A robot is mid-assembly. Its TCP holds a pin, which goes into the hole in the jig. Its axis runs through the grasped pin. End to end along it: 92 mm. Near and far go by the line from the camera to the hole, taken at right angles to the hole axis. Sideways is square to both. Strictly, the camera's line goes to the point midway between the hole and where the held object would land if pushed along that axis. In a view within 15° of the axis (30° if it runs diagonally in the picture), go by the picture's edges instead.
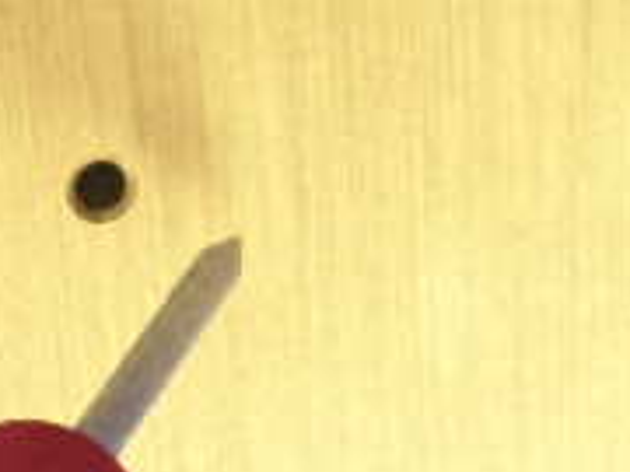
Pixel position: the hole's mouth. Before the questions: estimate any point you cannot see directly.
(101, 189)

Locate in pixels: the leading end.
(238, 238)

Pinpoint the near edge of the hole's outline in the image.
(92, 165)

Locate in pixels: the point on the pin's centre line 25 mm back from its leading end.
(108, 424)

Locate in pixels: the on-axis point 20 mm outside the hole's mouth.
(144, 323)

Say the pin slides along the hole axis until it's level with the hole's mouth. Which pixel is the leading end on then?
(232, 224)

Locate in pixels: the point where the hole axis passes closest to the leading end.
(106, 203)

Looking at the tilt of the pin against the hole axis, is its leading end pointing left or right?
Right

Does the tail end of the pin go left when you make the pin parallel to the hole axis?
No

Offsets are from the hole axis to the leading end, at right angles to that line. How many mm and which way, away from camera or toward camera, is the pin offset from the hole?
5.4 mm away from the camera.
